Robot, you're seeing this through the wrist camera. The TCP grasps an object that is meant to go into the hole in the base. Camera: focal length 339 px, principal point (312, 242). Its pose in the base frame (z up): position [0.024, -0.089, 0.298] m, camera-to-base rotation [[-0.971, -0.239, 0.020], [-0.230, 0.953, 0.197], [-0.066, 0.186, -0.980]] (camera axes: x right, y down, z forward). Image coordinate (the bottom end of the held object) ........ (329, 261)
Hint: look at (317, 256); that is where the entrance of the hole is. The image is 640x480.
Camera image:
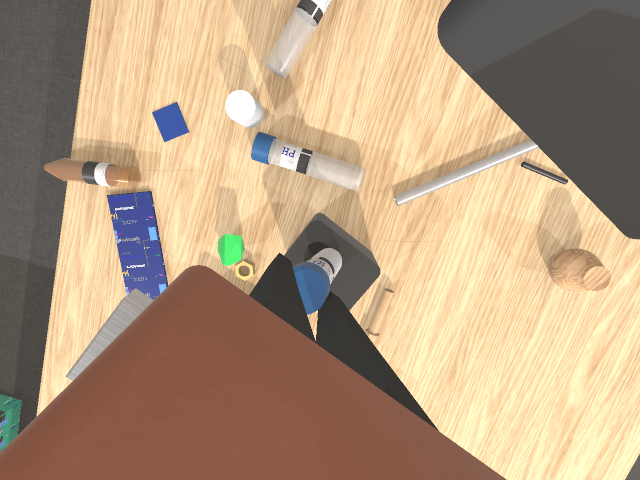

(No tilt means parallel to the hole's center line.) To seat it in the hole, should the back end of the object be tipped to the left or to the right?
right
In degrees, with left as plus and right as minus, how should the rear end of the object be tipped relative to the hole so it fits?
-7°
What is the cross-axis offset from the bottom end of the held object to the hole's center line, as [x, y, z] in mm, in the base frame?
[8.9, -0.7, 0.0]
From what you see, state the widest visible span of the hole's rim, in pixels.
29
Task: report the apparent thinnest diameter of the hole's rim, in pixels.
28
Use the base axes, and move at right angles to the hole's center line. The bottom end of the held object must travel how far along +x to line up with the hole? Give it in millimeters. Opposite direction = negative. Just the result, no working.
9
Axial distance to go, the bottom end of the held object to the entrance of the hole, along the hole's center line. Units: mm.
Hard to tell when looking along the axis: probably 0 to 15 mm. A side view would settle it.
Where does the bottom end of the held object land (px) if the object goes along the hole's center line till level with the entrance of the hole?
(329, 259)
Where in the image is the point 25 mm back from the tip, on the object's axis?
(323, 266)
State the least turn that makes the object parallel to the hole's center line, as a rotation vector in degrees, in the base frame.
[-3, -8, 0]
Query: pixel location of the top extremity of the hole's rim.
(317, 242)
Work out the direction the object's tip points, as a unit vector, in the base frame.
[-0.14, 0.05, -0.99]
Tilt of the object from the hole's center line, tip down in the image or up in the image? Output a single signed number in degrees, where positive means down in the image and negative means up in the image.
5
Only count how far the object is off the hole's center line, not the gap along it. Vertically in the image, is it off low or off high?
Low
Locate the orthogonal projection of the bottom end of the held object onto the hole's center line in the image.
(317, 257)
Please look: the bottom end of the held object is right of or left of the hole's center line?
right
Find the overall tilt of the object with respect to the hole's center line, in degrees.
9
